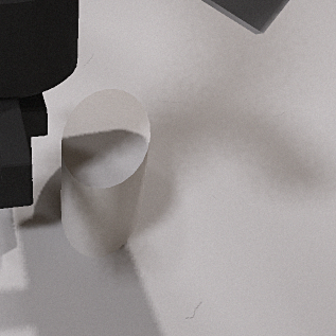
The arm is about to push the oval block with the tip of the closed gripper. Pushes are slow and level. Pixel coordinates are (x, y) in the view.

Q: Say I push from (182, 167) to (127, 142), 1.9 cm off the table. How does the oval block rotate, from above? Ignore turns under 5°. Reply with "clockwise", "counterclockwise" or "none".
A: counterclockwise
